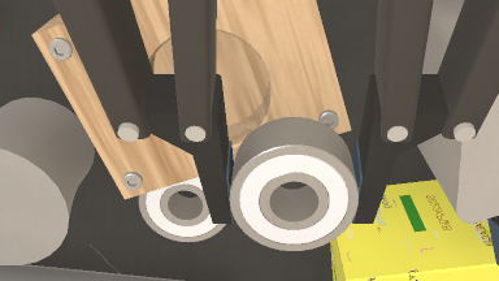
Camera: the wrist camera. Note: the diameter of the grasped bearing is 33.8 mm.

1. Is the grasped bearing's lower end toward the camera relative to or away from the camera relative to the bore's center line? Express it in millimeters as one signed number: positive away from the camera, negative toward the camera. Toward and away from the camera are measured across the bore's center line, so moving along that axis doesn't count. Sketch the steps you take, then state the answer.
Leading end at [293, 170], bore at [208, 93]
Gap along the axis ≈ 7.3 mm
Pushed straight in, it lands at [291, 158]
Its miss has a component of 63.4 px away from the camera
Scale that way ≈ 3.21 px/mm
Offset = 63.4 / 3.21 = 19.8 mm
Answer: 19.8
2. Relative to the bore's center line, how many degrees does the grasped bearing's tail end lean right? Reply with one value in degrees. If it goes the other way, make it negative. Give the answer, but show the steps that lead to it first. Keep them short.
Leading end at [293, 170]
10 mm back along its center line: [293, 190]
If it were straight, that would be at [295, 188]
The difference has a component of 1.5 px left
At about 3.7 px/mm, that's 1.5 / 3.7 = 0.4 mm
Its tail end leans asin(0.4 / 10) = 2° that way, so its leading end points right
Answer: -2
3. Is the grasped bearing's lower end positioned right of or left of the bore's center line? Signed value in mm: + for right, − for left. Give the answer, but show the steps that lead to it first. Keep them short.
Leading end at [293, 170], bore at [208, 93]
Gap along the axis ≈ 7.3 mm
Pushed straight in, it lands at [291, 158]
Its miss has a component of 83.5 px right
Scale that way ≈ 3.5 px/mm
Offset = 83.5 / 3.5 = 23.9 mm
Answer: 23.9
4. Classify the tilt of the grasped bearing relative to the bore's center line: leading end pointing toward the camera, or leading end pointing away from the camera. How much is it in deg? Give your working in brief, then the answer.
Leading end at [293, 170]
10 mm back along its center line: [293, 190]
If it were straight, that would be at [295, 188]
The difference has a component of 1.4 px away from the camera
At about 3.18 px/mm, that's 1.4 / 3.18 = 0.4 mm
Its tail end leans asin(0.4 / 10) = 2° that way, so its leading end points toward the camera
Answer: 2° toward
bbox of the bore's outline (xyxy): [144, 30, 270, 149]
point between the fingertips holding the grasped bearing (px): [292, 205]
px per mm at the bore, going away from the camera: 3.5
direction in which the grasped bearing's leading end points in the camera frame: [0.00, -0.56, 0.83]
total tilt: 3°
